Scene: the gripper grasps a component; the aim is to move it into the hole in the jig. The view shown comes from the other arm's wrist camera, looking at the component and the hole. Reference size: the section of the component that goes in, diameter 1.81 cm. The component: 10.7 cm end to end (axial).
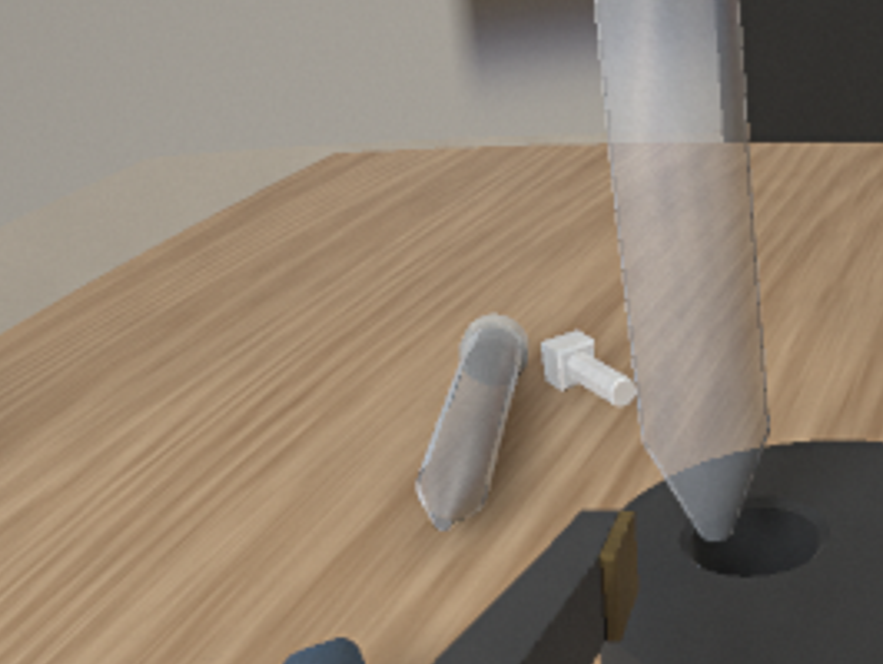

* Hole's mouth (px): (754, 534)
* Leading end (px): (716, 533)
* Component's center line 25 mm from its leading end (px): (700, 375)
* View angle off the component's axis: 61 degrees
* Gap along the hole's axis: 1.7 mm
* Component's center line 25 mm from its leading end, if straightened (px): (702, 378)
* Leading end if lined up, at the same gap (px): (753, 524)
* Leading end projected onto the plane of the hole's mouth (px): (717, 543)

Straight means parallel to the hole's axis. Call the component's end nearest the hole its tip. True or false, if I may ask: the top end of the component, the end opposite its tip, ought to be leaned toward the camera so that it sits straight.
True
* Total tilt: 3 degrees
